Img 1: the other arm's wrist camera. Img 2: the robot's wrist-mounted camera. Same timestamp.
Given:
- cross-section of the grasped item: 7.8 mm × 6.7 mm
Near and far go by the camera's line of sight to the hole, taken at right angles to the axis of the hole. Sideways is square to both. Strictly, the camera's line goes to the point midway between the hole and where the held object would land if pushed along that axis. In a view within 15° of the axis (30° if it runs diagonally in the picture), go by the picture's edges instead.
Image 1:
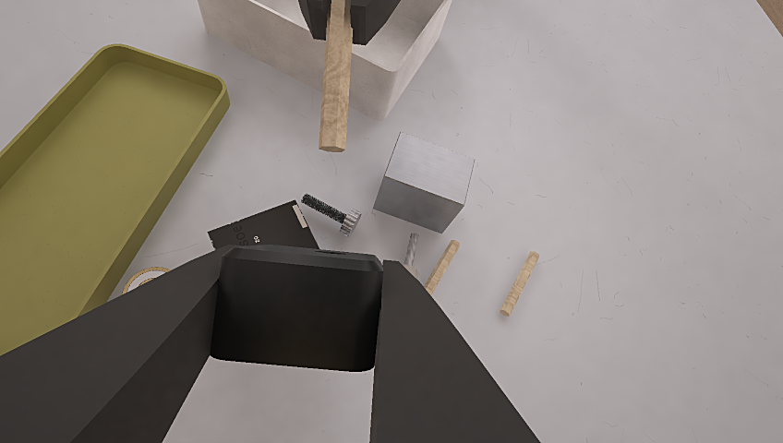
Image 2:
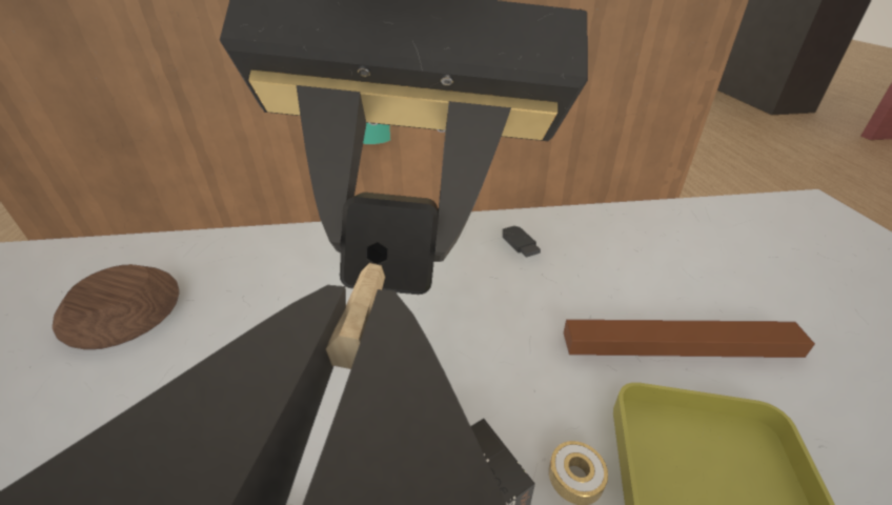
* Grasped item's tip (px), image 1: (331, 149)
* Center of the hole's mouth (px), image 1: (330, 252)
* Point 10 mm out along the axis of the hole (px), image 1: (334, 216)
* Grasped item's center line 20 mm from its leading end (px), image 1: (336, 79)
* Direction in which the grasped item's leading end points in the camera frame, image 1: [-0.06, 1.00, -0.06]
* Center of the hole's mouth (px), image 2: (376, 253)
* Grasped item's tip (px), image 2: (373, 274)
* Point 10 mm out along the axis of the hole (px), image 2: (373, 260)
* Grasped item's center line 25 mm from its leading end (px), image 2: (363, 300)
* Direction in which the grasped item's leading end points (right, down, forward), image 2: [-0.05, -0.22, 0.97]
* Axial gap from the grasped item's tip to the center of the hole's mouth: 28.8 mm
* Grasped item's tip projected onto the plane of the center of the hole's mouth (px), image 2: (383, 254)
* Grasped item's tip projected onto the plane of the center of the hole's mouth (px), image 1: (320, 251)

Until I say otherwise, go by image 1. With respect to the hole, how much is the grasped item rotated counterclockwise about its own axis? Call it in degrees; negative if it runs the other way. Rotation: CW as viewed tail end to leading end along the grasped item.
+22

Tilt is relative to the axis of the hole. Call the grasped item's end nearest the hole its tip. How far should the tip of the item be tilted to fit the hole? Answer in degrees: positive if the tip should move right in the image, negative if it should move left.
-2°

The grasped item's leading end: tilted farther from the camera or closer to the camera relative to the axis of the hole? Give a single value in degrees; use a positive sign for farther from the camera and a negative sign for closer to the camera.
0

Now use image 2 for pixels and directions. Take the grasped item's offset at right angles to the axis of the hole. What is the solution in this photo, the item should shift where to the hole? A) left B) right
A
